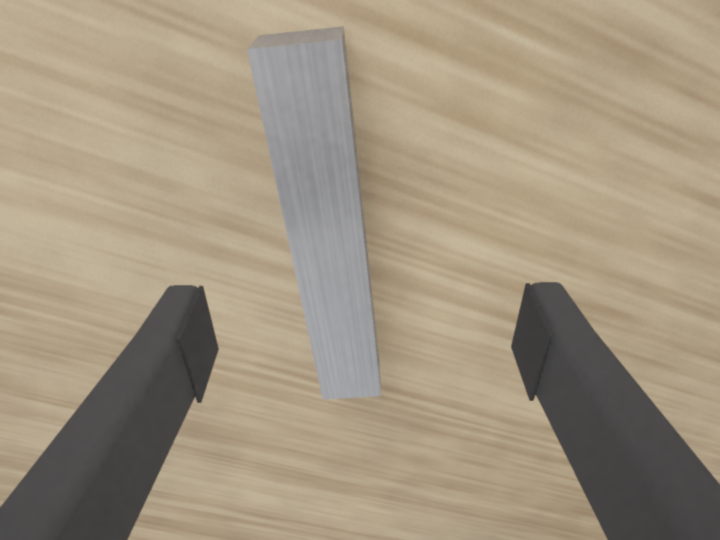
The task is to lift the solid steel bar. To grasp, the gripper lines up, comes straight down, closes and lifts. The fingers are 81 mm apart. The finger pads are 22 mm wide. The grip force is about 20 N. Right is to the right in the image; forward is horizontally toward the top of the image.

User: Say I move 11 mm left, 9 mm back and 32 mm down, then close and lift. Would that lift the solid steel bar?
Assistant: No

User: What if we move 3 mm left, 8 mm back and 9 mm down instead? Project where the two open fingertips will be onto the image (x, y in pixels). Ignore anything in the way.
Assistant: (212, 319) and (492, 317)

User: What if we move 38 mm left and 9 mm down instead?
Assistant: (84, 298) and (373, 295)
